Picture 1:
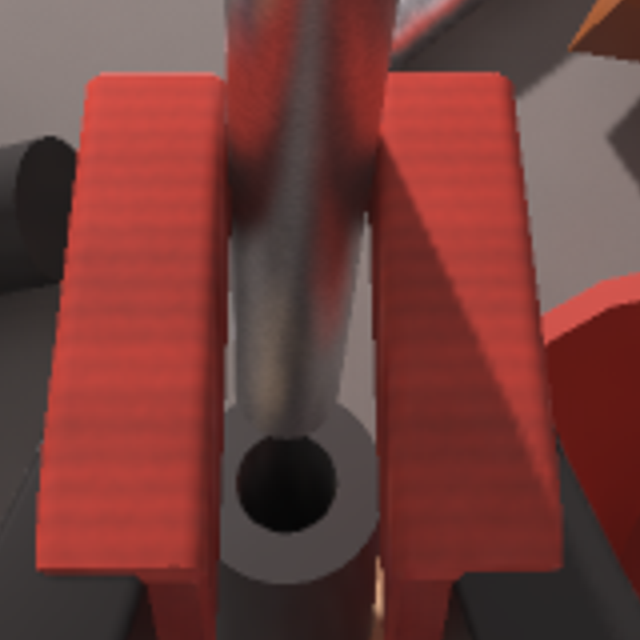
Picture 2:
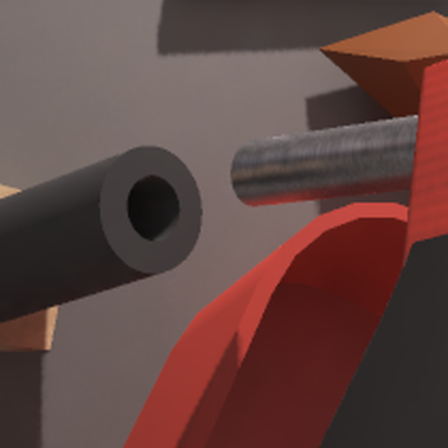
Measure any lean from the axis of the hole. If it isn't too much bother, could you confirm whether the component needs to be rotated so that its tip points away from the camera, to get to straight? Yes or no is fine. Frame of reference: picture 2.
No

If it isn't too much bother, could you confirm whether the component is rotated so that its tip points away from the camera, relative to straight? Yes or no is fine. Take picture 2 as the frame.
Yes

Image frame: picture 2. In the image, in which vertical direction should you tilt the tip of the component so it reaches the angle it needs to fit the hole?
Down

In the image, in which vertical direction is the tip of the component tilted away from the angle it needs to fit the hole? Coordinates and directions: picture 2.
Up

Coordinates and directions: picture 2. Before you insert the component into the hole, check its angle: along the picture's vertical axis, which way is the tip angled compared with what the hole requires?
Up
